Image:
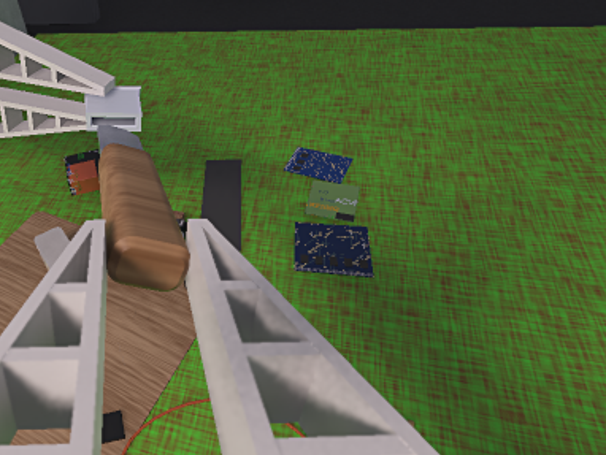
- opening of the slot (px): (113, 122)
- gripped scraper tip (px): (116, 127)
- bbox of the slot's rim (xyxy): [91, 118, 135, 126]
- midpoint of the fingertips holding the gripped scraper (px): (146, 247)
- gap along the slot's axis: 13.5 mm
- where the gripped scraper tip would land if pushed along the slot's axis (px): (116, 115)
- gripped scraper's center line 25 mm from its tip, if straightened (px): (118, 154)
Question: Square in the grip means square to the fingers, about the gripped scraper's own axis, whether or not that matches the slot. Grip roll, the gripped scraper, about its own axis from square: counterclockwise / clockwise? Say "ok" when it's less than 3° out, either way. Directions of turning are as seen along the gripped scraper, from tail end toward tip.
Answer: clockwise
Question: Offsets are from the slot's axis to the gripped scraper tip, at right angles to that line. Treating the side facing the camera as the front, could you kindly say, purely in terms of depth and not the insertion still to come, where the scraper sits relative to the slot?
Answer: In front of it
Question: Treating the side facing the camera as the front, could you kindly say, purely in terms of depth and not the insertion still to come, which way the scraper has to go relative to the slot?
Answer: Toward the back
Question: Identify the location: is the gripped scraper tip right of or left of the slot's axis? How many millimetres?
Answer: right, 1.3 mm
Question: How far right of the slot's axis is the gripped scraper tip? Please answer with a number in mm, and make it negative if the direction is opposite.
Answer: 1.3
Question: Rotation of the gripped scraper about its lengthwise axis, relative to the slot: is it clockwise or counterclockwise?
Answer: clockwise
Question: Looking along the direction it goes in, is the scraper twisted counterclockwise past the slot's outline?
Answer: No.
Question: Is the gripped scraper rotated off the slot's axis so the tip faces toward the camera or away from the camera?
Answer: away
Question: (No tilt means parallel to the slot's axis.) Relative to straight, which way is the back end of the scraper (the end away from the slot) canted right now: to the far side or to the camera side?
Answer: Camera side
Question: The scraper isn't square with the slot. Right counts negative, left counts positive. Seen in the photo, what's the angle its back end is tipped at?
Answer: -3°
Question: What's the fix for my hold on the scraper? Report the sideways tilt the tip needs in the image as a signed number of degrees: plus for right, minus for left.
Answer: 3°
